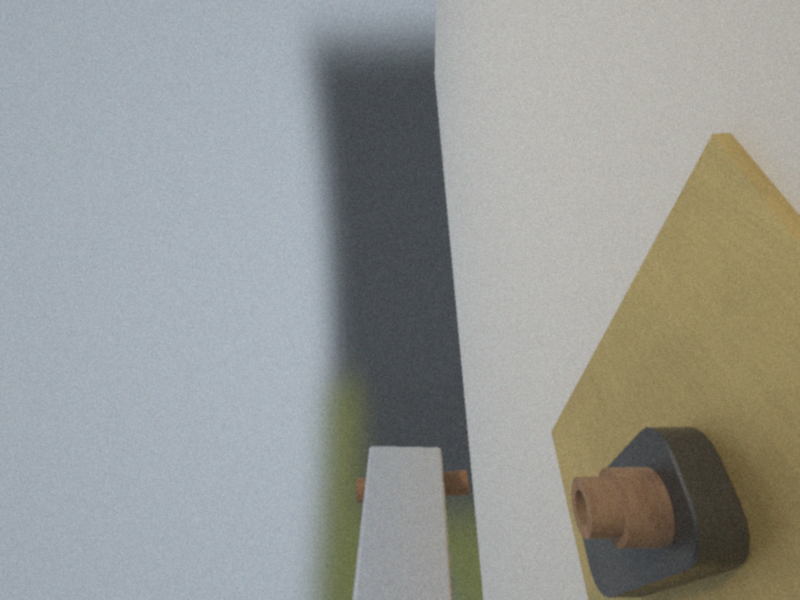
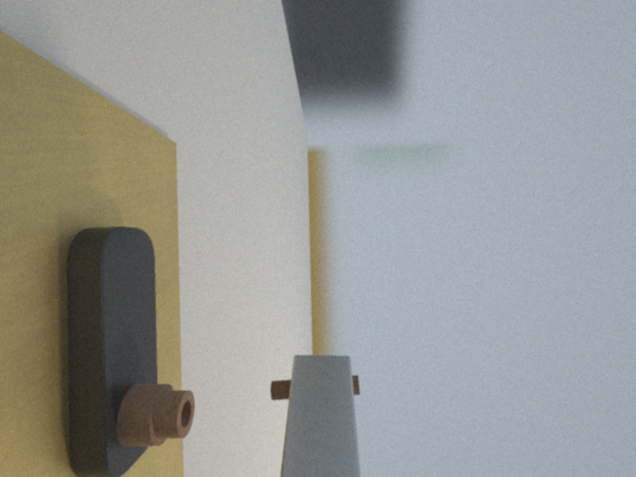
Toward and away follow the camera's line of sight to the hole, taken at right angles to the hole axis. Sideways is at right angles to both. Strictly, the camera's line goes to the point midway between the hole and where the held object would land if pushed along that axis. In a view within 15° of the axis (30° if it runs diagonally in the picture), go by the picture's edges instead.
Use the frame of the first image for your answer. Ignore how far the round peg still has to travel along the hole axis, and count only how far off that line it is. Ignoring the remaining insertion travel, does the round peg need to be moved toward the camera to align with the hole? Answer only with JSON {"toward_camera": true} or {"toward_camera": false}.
{"toward_camera": true}
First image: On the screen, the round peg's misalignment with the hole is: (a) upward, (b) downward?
(a) upward
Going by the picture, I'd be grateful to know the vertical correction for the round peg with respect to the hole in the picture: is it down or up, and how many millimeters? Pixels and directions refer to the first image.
Down, 6 mm
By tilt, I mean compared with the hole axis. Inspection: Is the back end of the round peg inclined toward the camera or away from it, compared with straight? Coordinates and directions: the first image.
The back end is inclined 3° away from the camera.
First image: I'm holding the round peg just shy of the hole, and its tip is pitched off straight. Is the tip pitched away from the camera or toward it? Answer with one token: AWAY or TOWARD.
TOWARD
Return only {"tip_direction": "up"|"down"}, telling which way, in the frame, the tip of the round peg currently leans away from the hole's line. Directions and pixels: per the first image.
{"tip_direction": "up"}
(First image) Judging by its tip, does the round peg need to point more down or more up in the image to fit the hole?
down
